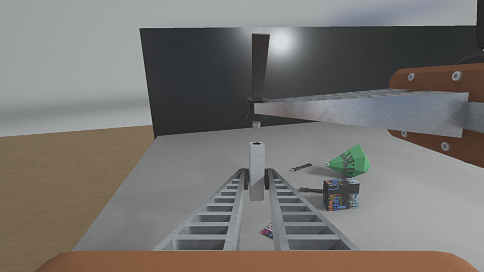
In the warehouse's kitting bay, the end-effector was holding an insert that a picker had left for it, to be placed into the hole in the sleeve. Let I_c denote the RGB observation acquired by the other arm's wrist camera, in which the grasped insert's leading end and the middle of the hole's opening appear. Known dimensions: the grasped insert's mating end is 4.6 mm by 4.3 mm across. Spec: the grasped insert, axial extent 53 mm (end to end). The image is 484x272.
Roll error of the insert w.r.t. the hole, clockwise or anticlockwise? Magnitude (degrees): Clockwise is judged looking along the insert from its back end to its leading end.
Hard to tell from this view: probably between 37 deg clockwise and 24 deg anticlockwise. A closer look or another angle would help.
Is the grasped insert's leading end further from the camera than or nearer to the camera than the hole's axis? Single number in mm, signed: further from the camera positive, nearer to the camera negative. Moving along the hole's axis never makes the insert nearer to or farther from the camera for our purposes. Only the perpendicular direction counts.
2
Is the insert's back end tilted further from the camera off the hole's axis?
No
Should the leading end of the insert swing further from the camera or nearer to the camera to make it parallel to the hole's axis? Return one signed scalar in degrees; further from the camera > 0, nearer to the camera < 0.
-15
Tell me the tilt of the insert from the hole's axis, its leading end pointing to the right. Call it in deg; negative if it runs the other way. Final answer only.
-2
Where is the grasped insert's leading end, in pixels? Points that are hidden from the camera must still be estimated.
(256, 127)
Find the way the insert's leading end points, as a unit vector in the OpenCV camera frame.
[-0.05, 0.89, 0.46]
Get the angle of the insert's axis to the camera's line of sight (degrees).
63 deg
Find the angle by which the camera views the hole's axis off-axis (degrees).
74 deg
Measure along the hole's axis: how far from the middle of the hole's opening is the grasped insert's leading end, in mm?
9 mm
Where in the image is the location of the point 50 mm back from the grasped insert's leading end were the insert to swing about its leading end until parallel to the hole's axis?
(256, 39)
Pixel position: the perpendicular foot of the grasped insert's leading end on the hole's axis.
(256, 128)
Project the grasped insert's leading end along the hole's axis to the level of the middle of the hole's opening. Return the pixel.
(255, 142)
